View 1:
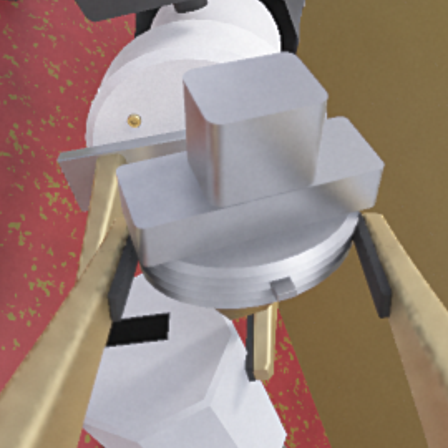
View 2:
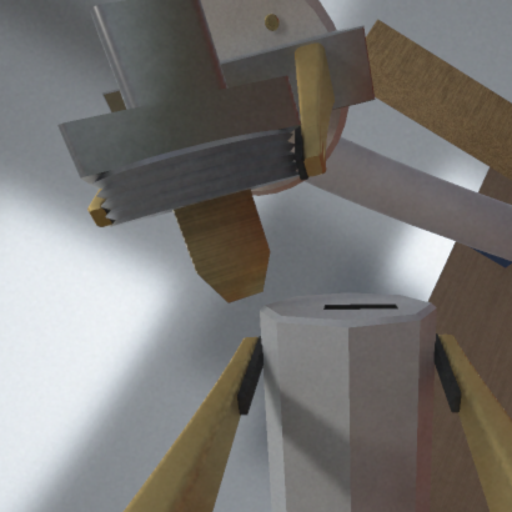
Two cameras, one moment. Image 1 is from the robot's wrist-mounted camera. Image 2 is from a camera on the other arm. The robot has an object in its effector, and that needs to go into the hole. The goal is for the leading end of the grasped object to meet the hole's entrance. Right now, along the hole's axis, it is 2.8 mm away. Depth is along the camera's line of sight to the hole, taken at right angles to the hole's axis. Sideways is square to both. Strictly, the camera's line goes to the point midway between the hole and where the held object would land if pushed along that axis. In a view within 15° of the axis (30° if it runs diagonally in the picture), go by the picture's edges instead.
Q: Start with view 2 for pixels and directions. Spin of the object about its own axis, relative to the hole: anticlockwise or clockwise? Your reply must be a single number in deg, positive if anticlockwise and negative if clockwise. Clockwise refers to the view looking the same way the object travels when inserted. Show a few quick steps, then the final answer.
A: Across its tip, its midline runs from x=227, y=302 to x=261, y=290
Matched to the hole, that would run from x=227, y=301 to x=261, y=292
So it's rolled about 21° anticlockwise
Answer: 21
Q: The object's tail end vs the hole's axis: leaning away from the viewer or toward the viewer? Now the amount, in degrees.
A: toward, 4°
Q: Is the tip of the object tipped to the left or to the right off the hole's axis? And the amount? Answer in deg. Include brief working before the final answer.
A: Tip at x=244, y=296
50 mm back along its center line: x=163, y=61
If it were straight, that would be at x=228, y=58
The difference has a component of 62.5 px to the left
At about 5.0 px/mm, that's 62.5 / 5.0 = 12.5 mm
Its tail end leans asin(12.5 / 50) = 14° that way, so its tip points to the right
Answer: right, 14°
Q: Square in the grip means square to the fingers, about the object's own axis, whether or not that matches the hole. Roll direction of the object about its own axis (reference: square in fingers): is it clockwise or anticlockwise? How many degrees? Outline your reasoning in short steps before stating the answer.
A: Across its tip, its midline runs from x=227, y=302 to x=261, y=290
Square in the fingers, that would run from x=227, y=301 to x=261, y=292
So it's rolled about 21° anticlockwise
Answer: anticlockwise, 21°
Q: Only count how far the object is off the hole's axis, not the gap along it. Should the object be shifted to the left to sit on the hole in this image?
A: No
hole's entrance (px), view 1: x=133, y=330
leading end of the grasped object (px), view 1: x=245, y=309
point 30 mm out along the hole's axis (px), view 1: x=79, y=257
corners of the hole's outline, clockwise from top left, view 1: x=100, y=321, x=170, y=312, x=168, y=340, x=96, y=348
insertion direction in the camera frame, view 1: [0.24, 0.62, 0.75]
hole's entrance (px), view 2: x=360, y=306
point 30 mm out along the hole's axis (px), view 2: x=359, y=172
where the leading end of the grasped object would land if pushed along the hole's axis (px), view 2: x=245, y=308
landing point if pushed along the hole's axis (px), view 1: x=248, y=315
